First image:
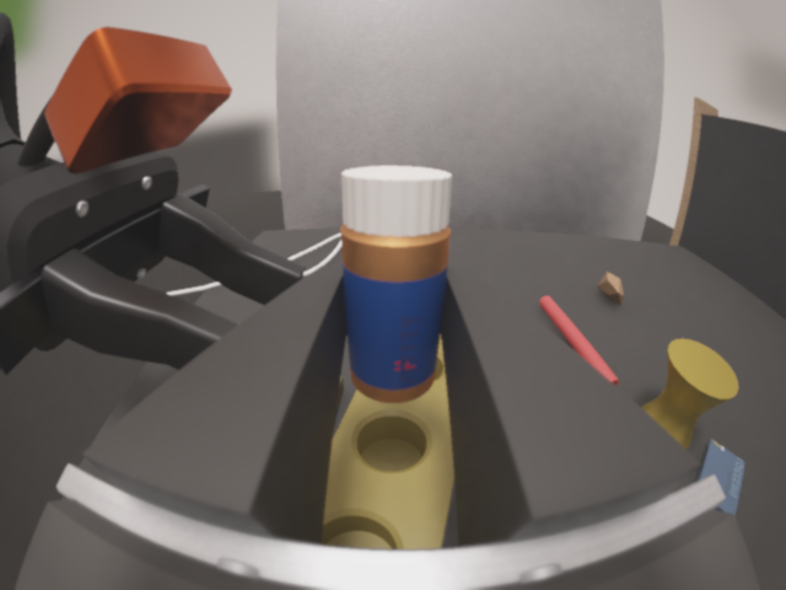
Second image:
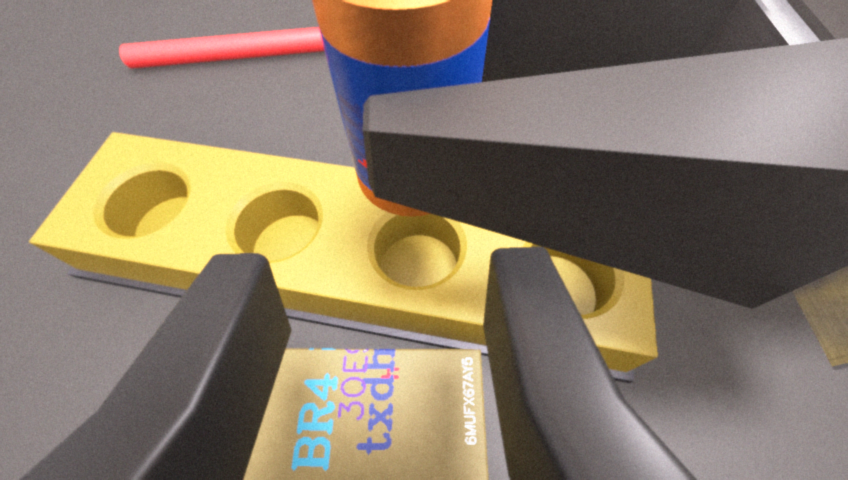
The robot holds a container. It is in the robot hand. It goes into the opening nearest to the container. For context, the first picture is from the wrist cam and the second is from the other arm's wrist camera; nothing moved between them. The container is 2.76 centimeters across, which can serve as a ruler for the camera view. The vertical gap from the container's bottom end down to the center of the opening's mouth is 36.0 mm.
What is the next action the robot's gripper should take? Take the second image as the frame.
It's lined up and straight, so push it straight in.
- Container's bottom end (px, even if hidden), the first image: [392, 376]
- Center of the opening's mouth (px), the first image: [391, 439]
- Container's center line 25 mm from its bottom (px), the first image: [394, 312]
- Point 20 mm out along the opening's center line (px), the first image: [392, 407]
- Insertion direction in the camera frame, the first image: [-0.01, 0.87, 0.49]
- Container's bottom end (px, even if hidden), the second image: [413, 174]
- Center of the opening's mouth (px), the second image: [417, 243]
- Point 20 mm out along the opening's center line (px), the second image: [415, 209]
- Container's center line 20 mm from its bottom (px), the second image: [409, 113]
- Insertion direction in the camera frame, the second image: [0.01, 0.49, 0.87]
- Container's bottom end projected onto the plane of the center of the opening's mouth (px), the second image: [417, 243]
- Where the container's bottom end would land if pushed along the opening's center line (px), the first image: [391, 439]
